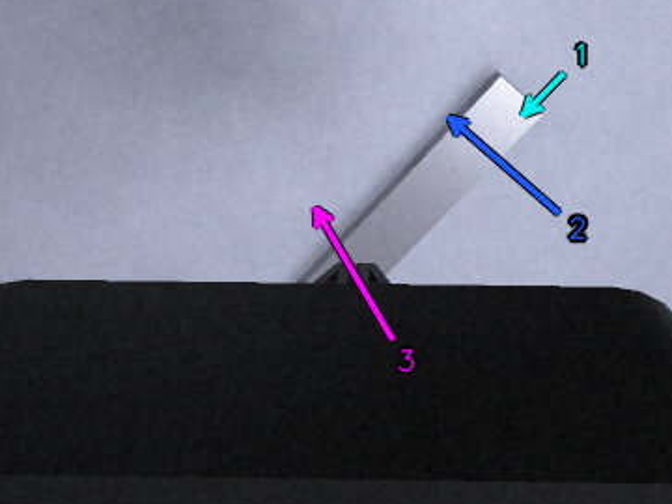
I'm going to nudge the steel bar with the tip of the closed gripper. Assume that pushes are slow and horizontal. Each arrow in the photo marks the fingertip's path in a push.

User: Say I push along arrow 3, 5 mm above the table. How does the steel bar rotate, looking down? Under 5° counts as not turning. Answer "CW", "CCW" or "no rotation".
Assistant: CW

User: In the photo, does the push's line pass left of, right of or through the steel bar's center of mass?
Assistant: Left of it

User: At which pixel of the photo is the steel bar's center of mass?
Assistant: [403, 212]

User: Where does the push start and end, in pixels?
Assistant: From [391, 337] to [316, 209]
